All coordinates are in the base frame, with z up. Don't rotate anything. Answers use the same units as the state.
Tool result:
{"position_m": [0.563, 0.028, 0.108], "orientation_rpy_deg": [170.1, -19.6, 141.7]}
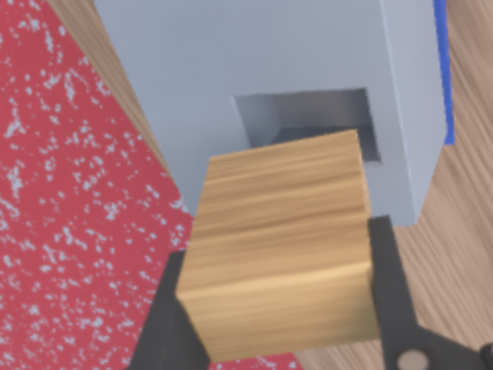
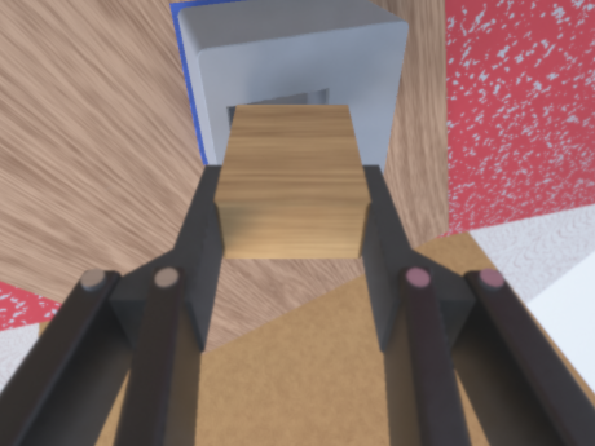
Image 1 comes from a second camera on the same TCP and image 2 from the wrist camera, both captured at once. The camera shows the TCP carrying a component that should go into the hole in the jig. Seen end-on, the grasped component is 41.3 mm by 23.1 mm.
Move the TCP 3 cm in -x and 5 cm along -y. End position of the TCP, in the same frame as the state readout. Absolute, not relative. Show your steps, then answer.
Now at [0.563, 0.028, 0.108]
Move by [-0.030, -0.050, 0.000]
x: 0.563 - 0.030 = 0.533
y: 0.028 - 0.050 = -0.022
z: 0.108 + 0.000 = 0.108
Final answer: [0.533, -0.022, 0.108]

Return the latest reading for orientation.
[170.1, -19.6, 141.7]
